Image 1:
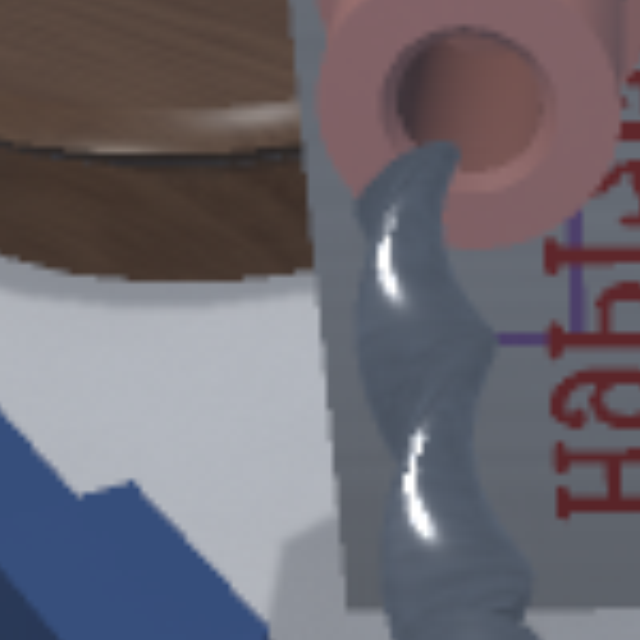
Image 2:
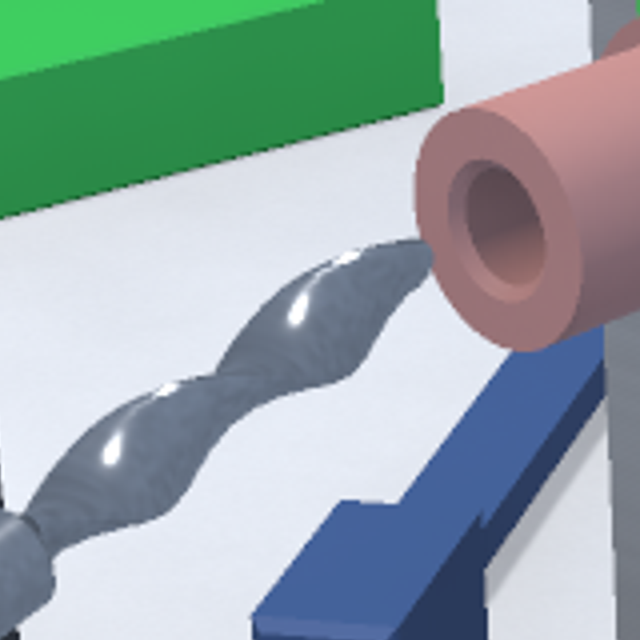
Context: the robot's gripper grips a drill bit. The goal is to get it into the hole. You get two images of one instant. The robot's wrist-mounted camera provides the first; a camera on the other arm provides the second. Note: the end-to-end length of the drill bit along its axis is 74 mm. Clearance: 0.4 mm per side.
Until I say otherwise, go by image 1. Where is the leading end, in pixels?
(406, 184)
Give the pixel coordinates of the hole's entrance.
(469, 111)
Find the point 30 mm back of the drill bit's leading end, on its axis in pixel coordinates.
(449, 516)
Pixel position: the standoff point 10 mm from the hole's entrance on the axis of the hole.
(459, 183)
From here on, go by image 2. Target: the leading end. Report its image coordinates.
(404, 267)
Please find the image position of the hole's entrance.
(496, 231)
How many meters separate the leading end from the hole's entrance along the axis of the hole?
0.0060 m
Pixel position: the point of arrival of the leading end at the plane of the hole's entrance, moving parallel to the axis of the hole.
(466, 244)
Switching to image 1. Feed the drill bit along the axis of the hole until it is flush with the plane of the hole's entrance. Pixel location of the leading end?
(413, 140)
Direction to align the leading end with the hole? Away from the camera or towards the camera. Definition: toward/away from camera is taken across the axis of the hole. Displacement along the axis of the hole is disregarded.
towards
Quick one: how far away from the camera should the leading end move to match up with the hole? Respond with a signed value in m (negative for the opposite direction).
-0.0025
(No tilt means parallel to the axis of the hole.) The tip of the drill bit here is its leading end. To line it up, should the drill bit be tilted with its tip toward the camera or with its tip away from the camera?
Tilt it 8° with its tip away from the camera.
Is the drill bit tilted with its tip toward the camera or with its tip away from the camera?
It's tilted 8° with its tip toward the camera.
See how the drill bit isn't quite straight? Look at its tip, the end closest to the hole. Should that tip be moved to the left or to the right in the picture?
Right
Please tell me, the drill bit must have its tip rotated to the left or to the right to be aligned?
To the right.
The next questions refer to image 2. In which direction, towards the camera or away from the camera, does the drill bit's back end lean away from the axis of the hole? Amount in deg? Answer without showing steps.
towards, 2°
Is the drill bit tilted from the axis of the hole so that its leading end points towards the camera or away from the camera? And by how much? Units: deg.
away, 2°
